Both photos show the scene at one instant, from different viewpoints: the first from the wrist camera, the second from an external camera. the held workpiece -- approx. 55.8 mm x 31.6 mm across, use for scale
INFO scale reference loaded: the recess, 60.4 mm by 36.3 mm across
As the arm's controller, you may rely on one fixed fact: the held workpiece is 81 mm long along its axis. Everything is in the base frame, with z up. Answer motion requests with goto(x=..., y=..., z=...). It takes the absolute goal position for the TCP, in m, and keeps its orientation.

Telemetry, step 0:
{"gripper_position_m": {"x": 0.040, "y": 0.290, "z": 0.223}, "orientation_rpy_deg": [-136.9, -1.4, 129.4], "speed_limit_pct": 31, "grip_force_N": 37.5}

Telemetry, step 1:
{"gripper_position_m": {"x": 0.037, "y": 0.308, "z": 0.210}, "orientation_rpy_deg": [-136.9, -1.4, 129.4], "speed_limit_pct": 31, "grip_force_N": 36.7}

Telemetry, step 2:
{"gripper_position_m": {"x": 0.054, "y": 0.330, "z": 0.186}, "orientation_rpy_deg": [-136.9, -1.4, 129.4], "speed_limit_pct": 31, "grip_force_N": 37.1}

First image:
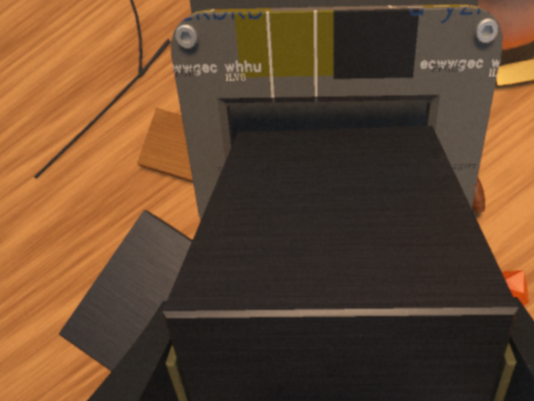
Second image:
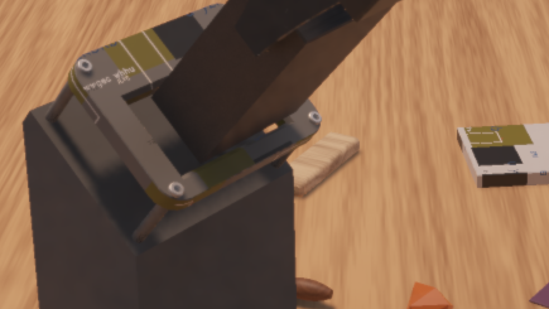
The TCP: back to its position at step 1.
goto(x=0.037, y=0.308, z=0.210)
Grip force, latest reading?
37.1 N
